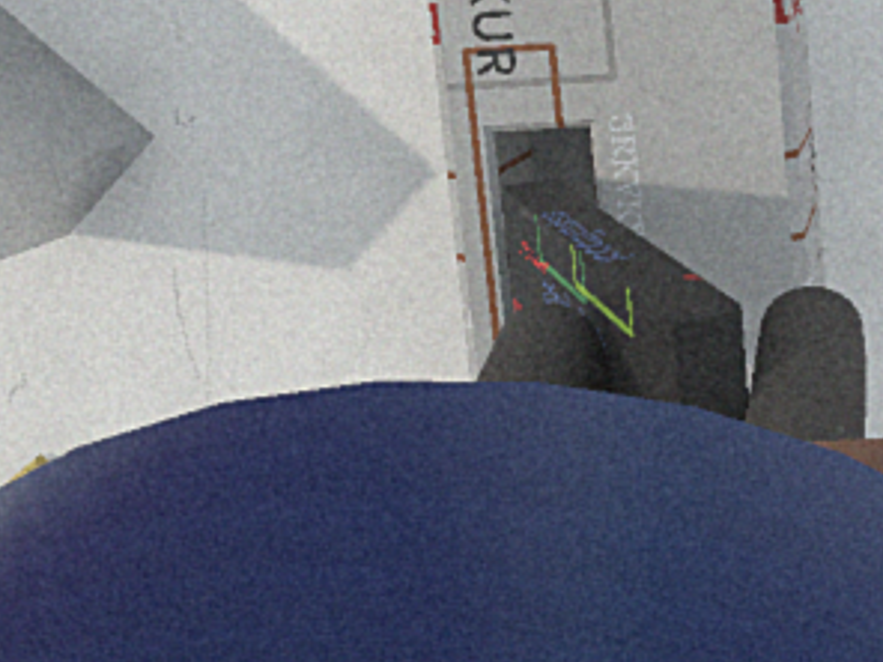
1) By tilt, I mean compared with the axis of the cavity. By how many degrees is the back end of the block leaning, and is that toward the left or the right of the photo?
28°, toward the right.
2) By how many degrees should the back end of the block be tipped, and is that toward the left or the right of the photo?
28°, toward the left.
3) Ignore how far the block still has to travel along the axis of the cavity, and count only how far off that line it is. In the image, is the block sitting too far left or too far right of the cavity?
Left
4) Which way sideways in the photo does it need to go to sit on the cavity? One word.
right
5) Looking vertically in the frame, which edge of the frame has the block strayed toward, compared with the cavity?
The bottom edge
